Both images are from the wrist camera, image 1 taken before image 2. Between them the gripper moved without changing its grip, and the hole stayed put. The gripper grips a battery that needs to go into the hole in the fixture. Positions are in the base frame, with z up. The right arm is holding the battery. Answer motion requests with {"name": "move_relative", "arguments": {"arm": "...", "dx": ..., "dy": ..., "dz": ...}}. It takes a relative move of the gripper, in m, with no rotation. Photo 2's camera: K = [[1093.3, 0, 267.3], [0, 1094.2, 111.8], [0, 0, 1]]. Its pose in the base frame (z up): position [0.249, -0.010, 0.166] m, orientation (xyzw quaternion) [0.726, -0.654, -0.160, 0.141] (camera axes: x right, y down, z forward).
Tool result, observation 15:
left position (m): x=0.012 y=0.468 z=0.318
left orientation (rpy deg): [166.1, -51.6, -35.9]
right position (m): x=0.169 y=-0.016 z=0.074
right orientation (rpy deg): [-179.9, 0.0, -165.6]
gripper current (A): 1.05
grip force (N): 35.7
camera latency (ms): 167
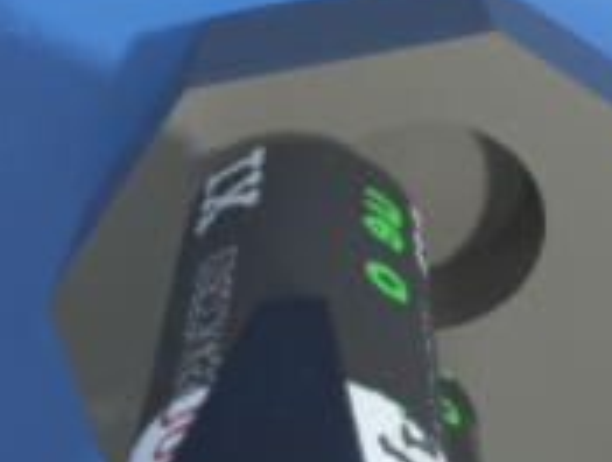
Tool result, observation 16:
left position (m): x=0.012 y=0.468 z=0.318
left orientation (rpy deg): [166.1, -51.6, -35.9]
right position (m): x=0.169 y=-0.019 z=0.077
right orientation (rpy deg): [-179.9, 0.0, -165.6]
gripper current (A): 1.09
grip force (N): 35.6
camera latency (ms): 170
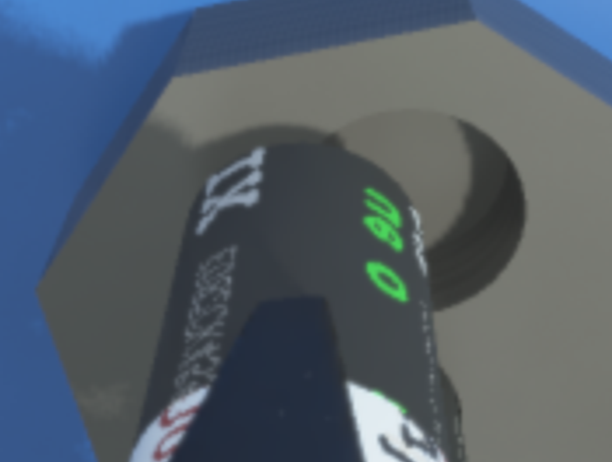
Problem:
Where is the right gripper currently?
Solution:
x=0.169 y=-0.019 z=0.077
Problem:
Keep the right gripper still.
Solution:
{"name": "move_relative", "arguments": {"arm": "right", "dx": 0.000, "dy": 0.000, "dz": 0.000}}
